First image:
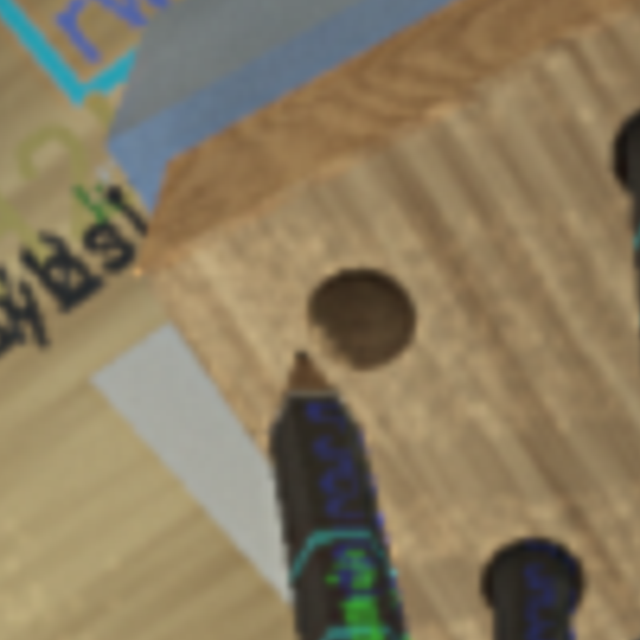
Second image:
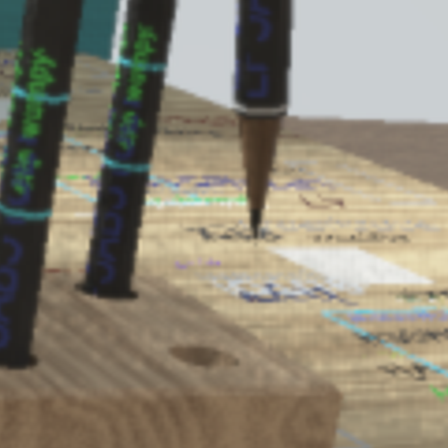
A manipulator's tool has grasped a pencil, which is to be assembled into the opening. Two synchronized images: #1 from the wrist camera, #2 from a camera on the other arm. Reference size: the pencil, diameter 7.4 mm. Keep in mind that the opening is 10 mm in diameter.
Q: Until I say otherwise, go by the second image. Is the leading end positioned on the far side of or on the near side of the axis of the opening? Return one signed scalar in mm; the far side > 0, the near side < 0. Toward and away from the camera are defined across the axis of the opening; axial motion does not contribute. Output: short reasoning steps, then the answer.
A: The second image: leading end at (255, 237), opening at (203, 356)
The first image: leading end at (300, 351), opening at (361, 319)
Let g be the gap along the axis, d the offset away from the second image's camera, and s the offset to the right in the second image
s ≈ 4.2 mm
In the second image it looks 17.1 mm out along the axis: 0.96 g + 0.28 d = 17.1
In the first image it looks 3.3 mm out along the axis: 0.41 g + 0.91 d + 0.08 s = 3.3
Solving: g = 19.4 mm, d = -5.5 mm
Answer: -5.5

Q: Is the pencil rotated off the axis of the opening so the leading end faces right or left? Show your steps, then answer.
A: Leading end at (255, 237)
20 mm back along its center line: (261, 93)
If it were straight, that would be at (280, 93)
The difference has a component of 18.9 px left
At about 7.52 px/mm, that's 18.9 / 7.52 = 2.5 mm
Its rear end leans asin(2.5 / 20) = 7° that way, so its leading end points right
Answer: Right

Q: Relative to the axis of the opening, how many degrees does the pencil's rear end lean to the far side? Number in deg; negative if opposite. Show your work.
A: If it were straight, the pencil would be seen about 77° from end-on
It's seen about 73° from end-on
Its rear end leans 77 - 73 = 4° to the near side, so its leading end points to the far side
Answer: -4
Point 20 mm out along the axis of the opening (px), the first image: (350, 417)
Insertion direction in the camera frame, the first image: [0.00, -0.48, 0.88]
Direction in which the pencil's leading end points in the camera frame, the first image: [-0.13, -0.41, 0.90]
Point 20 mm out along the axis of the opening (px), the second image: (226, 219)
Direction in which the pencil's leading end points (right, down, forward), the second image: [-0.03, 0.95, 0.31]
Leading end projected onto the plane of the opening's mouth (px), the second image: (231, 372)
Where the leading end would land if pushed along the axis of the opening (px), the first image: (314, 260)

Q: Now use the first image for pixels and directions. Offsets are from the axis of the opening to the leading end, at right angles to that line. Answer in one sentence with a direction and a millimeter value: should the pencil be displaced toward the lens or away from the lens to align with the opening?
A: It should be displaced 5.0 mm away from the lens.

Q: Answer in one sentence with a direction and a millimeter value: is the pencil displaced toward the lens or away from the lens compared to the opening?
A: It is displaced 5.0 mm toward the lens.
